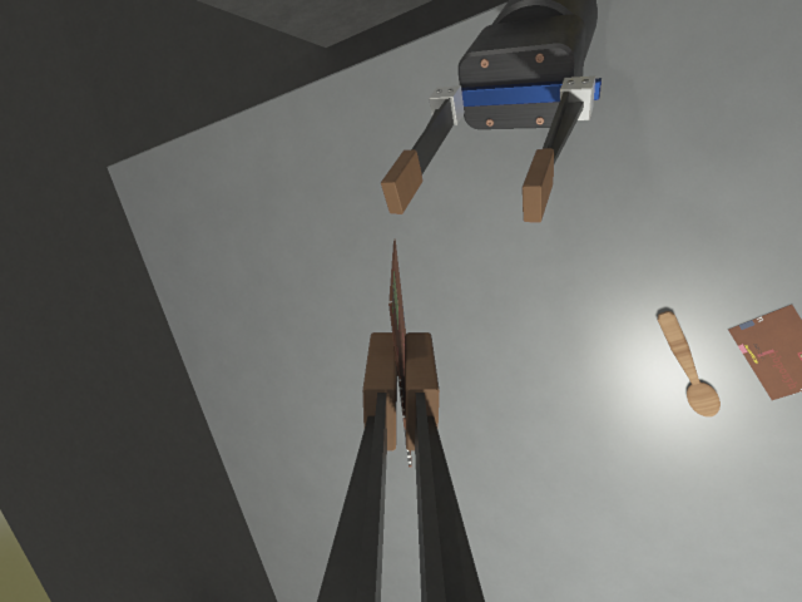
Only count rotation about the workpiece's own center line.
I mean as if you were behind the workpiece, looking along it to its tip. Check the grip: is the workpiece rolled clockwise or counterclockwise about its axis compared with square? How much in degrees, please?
6° counterclockwise

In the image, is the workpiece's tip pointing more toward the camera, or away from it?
Away
